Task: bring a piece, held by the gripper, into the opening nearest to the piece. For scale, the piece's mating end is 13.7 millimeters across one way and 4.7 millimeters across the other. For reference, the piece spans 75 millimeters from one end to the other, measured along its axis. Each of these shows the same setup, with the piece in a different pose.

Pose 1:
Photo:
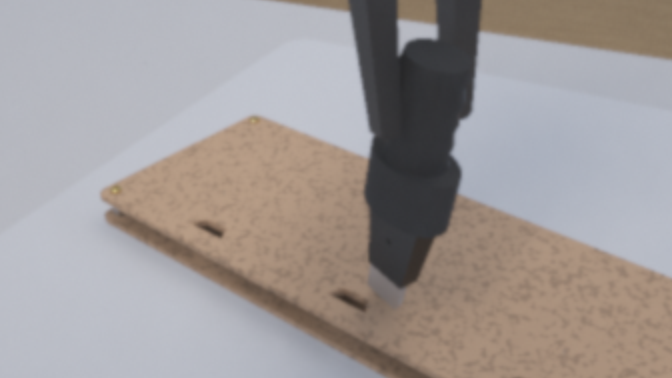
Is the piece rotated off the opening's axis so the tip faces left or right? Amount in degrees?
left, 6.0 deg
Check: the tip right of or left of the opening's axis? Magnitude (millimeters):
right, 10.7 mm
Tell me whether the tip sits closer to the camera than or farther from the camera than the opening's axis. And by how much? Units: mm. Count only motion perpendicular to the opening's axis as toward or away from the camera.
closer, 1.3 mm
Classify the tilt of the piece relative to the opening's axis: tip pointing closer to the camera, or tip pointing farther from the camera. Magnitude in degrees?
farther, 4.6 deg
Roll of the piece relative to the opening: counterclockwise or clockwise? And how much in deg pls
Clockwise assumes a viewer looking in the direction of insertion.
clockwise, 11.3 deg
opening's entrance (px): (351, 298)
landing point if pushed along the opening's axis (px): (387, 302)

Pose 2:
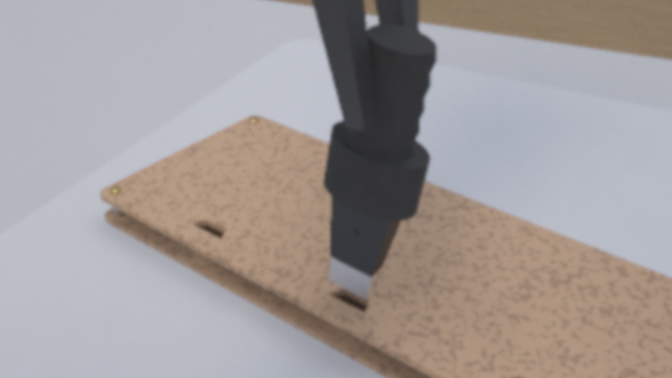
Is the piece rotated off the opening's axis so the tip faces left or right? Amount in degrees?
left, 8.0 deg
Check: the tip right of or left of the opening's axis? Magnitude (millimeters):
left, 0.1 mm
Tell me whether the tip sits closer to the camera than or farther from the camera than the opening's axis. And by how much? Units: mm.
closer, 0.1 mm
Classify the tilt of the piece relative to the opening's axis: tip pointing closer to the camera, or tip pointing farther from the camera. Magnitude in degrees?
farther, 2.3 deg
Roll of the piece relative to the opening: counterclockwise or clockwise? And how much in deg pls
counterclockwise, 7.2 deg
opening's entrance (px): (351, 298)
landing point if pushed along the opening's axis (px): (351, 298)

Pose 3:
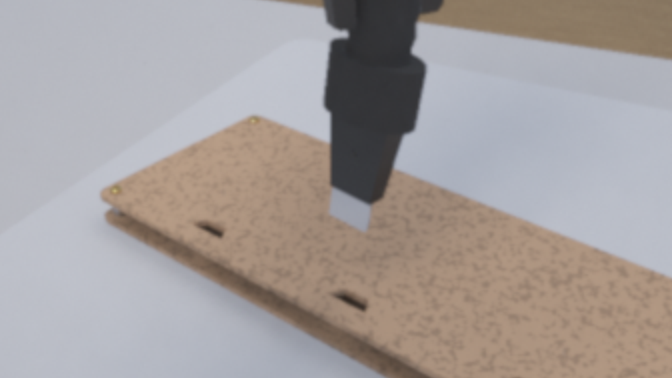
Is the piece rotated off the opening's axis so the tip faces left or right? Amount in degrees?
left, 6.6 deg
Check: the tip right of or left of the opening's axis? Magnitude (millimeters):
left, 0.2 mm
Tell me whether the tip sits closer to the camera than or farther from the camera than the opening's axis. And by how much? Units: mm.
farther, 6.9 mm
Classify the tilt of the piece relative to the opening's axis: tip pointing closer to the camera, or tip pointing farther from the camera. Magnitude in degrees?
closer, 2.9 deg
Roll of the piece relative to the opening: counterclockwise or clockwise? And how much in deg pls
0.0 deg
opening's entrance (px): (351, 298)
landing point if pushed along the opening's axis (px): (350, 284)

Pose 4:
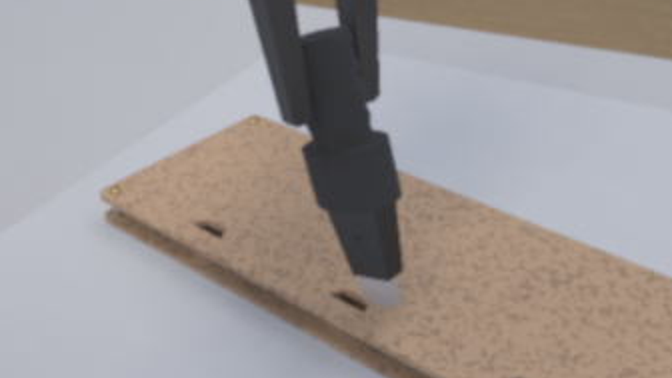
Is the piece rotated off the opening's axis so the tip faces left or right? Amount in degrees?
right, 15.5 deg
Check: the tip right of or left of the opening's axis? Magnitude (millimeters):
right, 10.0 mm
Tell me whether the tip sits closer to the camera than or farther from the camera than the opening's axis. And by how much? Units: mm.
closer, 6.9 mm
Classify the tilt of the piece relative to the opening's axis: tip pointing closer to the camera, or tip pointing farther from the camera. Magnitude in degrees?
closer, 10.9 deg
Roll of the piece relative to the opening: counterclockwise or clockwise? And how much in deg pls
clockwise, 4.0 deg
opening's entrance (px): (351, 298)
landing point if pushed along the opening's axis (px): (384, 313)

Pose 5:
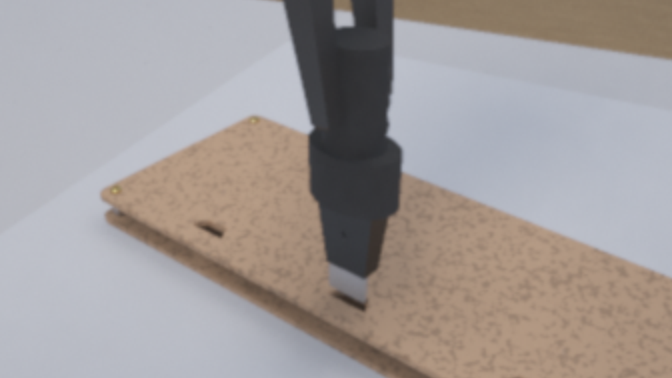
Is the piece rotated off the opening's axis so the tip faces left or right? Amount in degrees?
0.0 deg
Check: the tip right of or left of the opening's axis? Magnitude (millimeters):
0.0 mm
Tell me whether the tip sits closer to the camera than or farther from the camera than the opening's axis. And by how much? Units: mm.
0.0 mm
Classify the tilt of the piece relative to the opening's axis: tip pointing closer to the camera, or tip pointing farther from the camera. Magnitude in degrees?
0.0 deg
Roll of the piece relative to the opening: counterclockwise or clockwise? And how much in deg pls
0.0 deg
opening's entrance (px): (351, 298)
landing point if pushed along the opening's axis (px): (351, 298)

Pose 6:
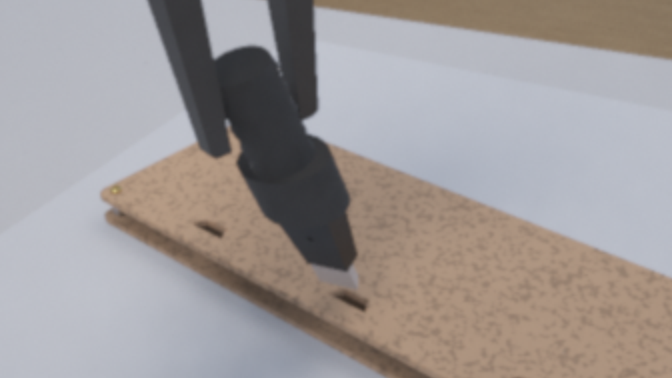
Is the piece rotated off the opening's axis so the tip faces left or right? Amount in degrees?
right, 18.7 deg
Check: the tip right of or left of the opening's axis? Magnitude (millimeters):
left, 2.7 mm
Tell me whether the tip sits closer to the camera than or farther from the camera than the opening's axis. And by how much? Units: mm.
closer, 0.7 mm
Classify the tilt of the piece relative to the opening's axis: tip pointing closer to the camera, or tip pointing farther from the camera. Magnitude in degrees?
farther, 11.1 deg
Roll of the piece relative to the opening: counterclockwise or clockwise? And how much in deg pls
counterclockwise, 7.3 deg
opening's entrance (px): (351, 298)
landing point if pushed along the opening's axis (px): (342, 299)

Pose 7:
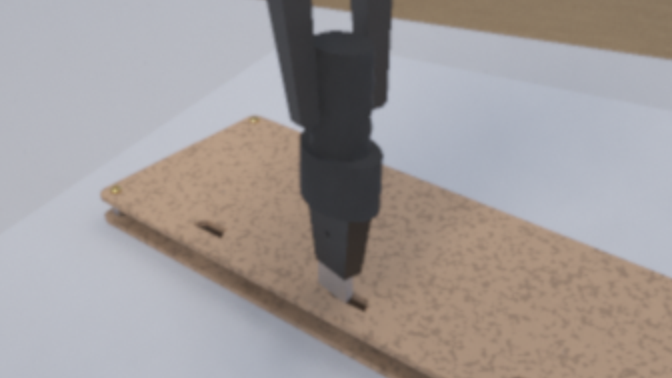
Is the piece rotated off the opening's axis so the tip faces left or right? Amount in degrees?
left, 0.5 deg
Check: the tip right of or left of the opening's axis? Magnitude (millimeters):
left, 4.1 mm
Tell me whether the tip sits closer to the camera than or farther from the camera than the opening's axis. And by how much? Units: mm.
farther, 3.3 mm
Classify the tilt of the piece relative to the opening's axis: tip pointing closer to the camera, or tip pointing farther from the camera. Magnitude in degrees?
closer, 0.5 deg
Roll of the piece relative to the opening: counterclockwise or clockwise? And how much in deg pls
clockwise, 12.8 deg
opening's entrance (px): (351, 298)
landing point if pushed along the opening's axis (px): (337, 291)

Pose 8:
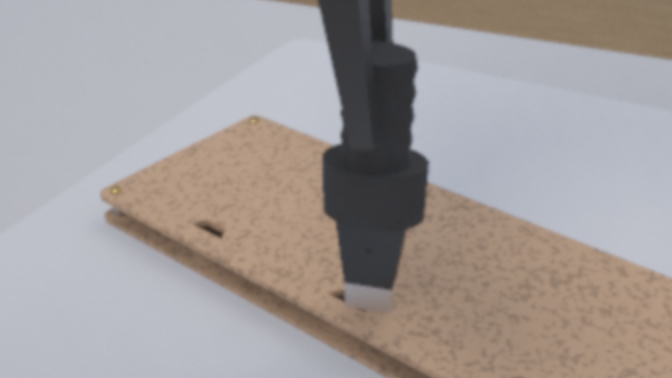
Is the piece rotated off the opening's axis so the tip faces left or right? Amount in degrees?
0.0 deg
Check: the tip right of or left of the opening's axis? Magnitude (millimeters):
right, 5.4 mm
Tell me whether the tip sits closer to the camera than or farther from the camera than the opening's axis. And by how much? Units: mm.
closer, 4.3 mm
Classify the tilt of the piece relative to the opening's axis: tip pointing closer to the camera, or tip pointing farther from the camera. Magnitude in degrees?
0.0 deg
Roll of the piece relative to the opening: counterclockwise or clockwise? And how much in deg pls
counterclockwise, 24.7 deg
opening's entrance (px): (351, 298)
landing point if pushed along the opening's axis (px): (369, 307)
